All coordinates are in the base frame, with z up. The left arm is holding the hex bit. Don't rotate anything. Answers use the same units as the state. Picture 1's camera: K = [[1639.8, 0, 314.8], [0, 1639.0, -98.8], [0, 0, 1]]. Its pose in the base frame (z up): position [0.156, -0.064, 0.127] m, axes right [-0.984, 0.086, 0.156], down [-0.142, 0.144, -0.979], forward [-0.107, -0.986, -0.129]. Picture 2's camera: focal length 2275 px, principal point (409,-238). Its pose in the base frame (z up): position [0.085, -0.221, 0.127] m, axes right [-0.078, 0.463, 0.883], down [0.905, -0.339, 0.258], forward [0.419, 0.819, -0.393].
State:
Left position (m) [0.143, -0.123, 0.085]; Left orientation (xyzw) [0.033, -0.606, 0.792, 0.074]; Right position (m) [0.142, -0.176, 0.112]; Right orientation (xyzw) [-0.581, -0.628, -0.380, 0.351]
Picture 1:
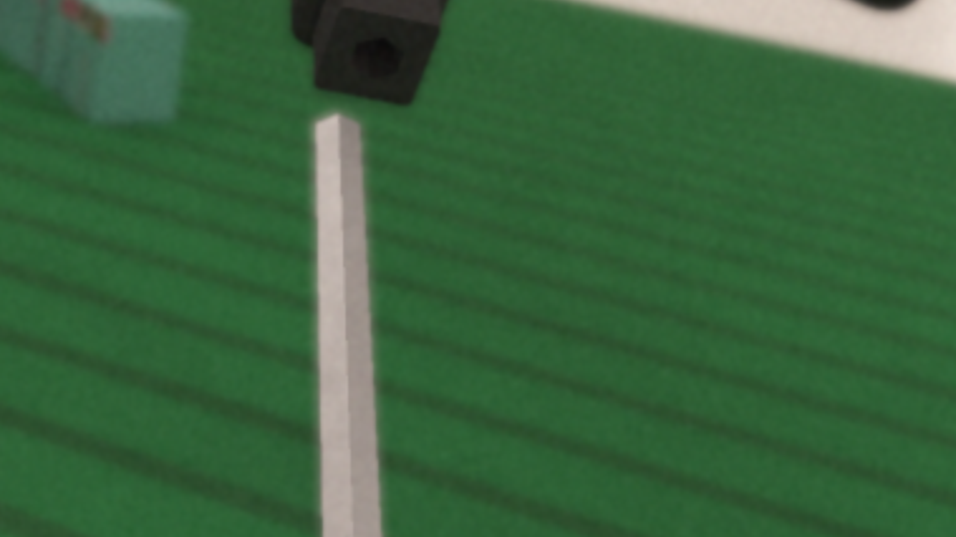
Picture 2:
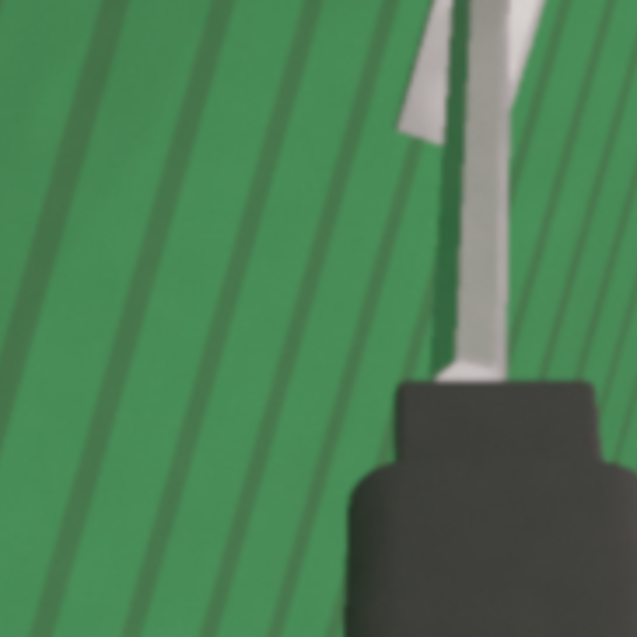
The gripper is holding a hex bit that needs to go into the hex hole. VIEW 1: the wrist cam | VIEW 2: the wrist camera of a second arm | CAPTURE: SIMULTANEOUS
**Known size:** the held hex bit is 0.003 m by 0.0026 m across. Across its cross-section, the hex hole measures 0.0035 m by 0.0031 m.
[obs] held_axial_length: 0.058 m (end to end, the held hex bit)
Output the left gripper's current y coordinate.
-0.123

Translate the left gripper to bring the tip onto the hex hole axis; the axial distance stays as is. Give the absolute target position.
[0.141, -0.123, 0.086]
